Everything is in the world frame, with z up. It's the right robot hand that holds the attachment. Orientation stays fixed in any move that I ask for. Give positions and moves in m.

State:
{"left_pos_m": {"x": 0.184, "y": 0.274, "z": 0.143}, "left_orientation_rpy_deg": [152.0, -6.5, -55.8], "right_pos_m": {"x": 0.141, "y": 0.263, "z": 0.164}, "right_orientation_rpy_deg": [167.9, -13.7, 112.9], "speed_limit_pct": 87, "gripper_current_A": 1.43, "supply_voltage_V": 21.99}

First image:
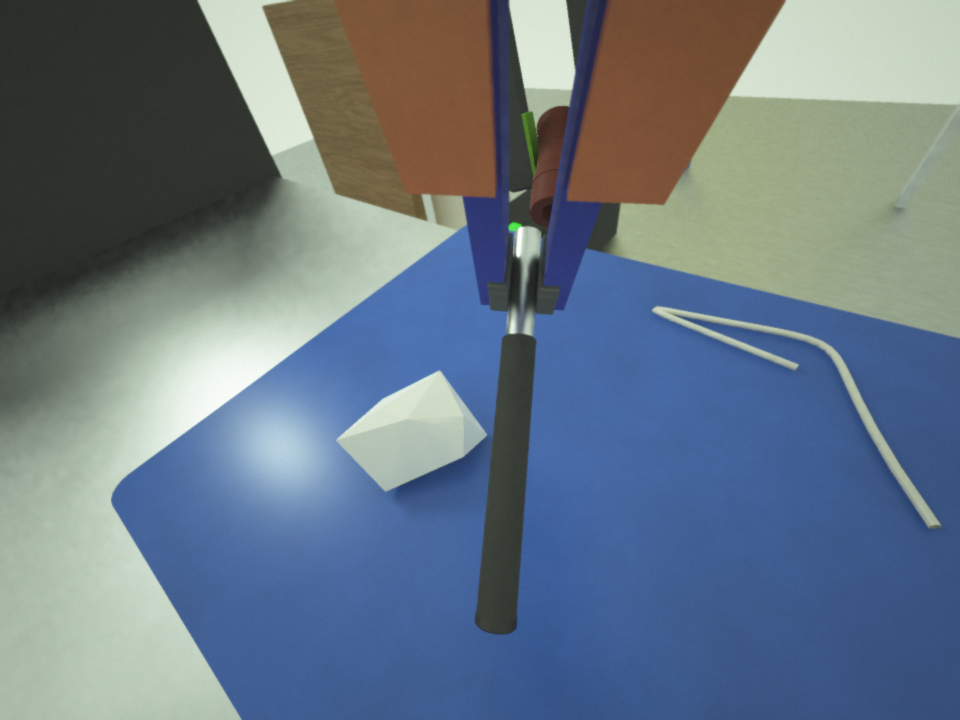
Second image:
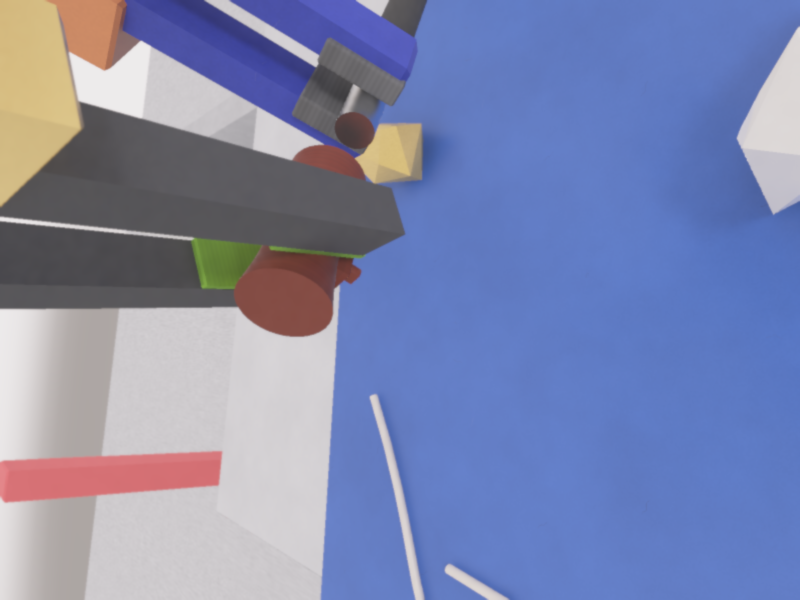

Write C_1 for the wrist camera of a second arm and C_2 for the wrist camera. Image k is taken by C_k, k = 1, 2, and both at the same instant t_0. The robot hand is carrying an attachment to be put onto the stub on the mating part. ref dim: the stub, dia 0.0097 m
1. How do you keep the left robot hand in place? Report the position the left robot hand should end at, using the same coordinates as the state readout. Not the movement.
{"x": 0.184, "y": 0.274, "z": 0.143}
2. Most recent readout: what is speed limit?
87%
